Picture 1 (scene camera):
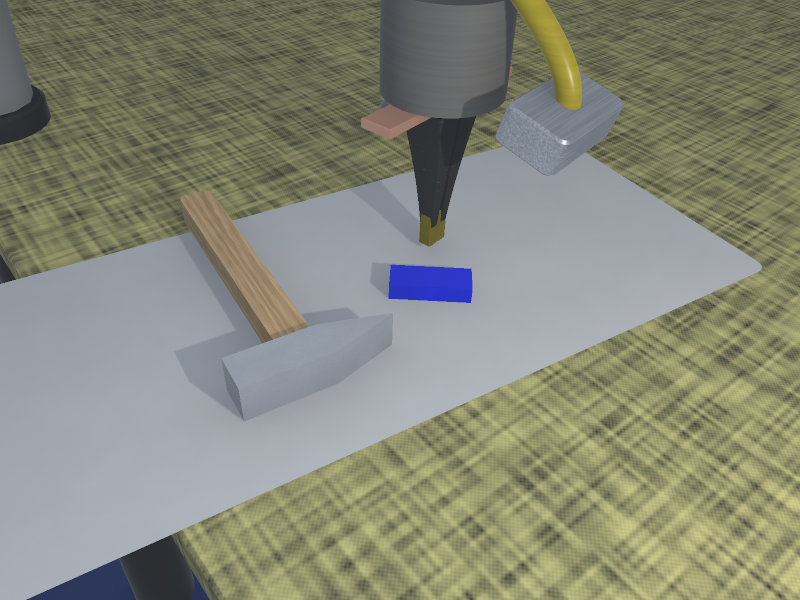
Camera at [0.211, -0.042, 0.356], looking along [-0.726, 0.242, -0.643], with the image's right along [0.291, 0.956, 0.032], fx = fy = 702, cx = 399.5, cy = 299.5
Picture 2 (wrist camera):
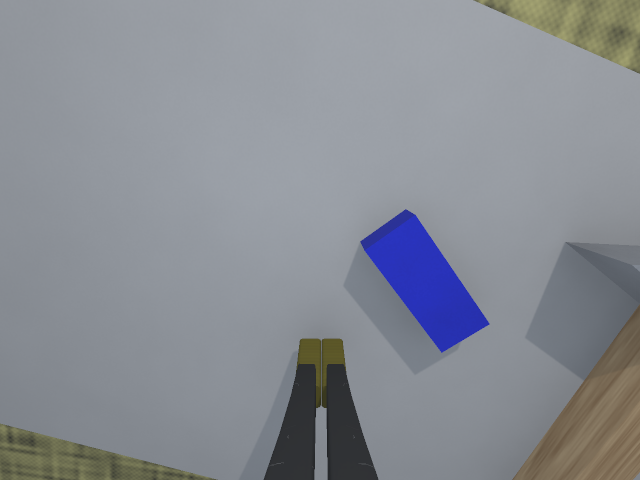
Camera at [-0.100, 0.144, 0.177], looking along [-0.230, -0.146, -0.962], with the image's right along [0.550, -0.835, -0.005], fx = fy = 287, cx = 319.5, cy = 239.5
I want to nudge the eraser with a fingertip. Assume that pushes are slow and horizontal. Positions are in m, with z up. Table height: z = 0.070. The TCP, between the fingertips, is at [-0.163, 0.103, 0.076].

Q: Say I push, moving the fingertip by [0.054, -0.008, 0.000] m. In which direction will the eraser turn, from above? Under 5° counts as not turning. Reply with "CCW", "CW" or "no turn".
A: CW
